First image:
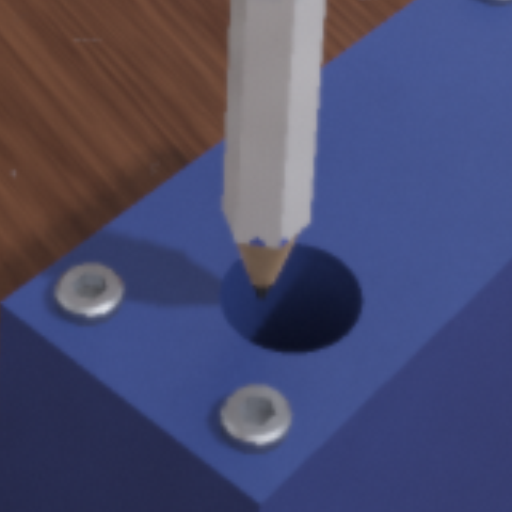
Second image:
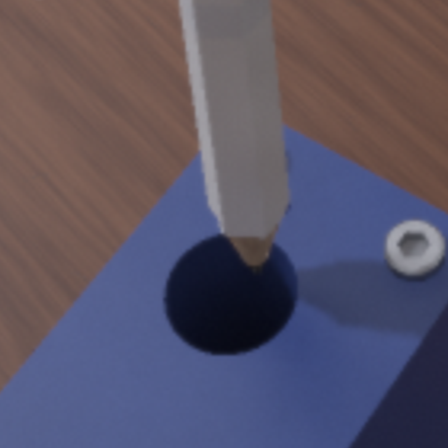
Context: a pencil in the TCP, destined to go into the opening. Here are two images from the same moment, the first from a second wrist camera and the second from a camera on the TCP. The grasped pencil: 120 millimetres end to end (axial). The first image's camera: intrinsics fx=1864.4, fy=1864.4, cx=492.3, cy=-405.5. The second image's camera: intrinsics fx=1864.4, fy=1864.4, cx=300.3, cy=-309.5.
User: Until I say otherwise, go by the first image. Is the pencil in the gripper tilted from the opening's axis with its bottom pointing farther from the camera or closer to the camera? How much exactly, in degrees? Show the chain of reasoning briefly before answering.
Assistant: Bottom at [261, 296]
30 mm back along its center line: [275, 49]
If it were straight, that would be at [295, 35]
The difference has a component of 15.4 px closer to the camera
At about 7.7 px/mm, that's 15.4 / 7.7 = 2.0 mm
Its upper end leans asin(2.0 / 30) = 4° that way, so its bottom points farther from the camera
Answer: farther, 4°

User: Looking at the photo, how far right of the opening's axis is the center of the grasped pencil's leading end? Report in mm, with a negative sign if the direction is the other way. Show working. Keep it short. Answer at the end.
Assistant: Bottom at [261, 296], opening at [291, 296]
Gap along the axis ≈ 1.2 mm
Pushed straight in, it lands at [260, 305]
Its miss has a component of 29.5 px left
Scale that way ≈ 10.87 px/mm
Offset = 29.5 / 10.87 = 2.7 mm
Answer: -2.7

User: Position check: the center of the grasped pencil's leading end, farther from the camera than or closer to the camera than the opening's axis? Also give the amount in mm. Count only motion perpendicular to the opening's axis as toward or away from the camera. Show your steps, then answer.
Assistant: The first image: bottom at [261, 296], opening at [291, 296]
The second image: bottom at [257, 270], opening at [231, 292]
Let g be the gap along the axis, d the offset away from the first image's camera, and s the offset to the right in the first image
s ≈ -2.7 mm
In the first image it looks -0.3 mm out along the axis: 0.69 g + 0.72 d + 0.01 s = -0.3
In the second image it looks 1.2 mm out along the axis: 0.51 g - 0.83 d + 0.22 s = 1.2
Solving: g = 1.1 mm, d = -1.5 mm
Answer: closer, 1.5 mm

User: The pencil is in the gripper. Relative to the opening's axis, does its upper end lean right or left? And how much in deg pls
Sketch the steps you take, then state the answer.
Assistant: Bottom at [261, 296]
30 mm back along its center line: [275, 49]
If it were straight, that would be at [295, 35]
The difference has a component of 17.6 px left
At about 11.9 px/mm, that's 17.6 / 11.9 = 1.5 mm
Its upper end leans asin(1.5 / 30) = 3° that way, so its bottom points right
Answer: left, 3°
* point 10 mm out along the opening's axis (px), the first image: [302, 214]
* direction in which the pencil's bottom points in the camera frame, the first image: [-0.10, 0.87, 0.48]
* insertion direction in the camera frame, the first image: [-0.15, 0.90, 0.42]
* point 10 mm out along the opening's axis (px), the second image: [217, 237]
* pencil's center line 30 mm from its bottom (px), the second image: [232, 70]
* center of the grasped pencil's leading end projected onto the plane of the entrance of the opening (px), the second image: [258, 277]

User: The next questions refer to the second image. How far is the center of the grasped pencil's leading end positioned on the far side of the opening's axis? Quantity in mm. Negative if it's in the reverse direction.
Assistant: 0.8

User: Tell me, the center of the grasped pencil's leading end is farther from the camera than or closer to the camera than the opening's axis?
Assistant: farther
